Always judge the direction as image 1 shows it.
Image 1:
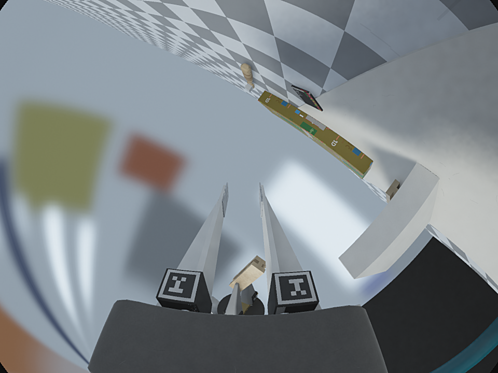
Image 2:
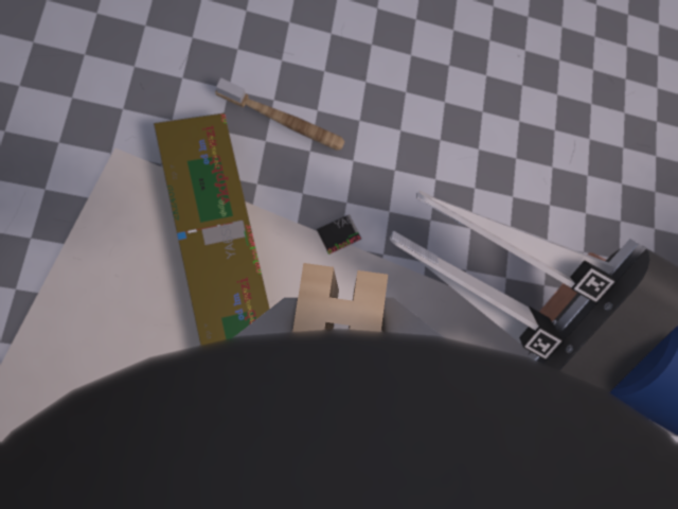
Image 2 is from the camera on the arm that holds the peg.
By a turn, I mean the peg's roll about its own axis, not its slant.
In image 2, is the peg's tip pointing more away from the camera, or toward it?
Away

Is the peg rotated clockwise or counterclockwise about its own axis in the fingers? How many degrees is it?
Counterclockwise, 8 degrees
